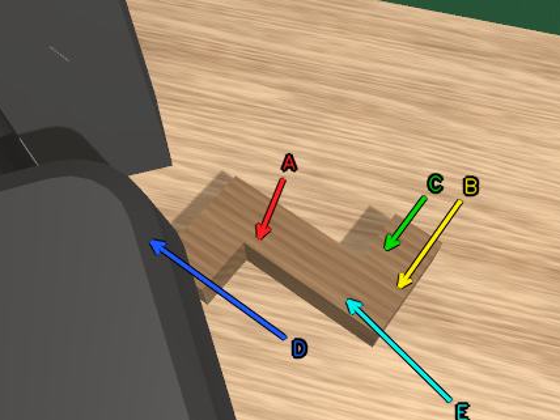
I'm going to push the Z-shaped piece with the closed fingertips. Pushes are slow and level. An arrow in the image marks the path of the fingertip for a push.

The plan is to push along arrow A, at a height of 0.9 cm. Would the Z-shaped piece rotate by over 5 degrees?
Yes.
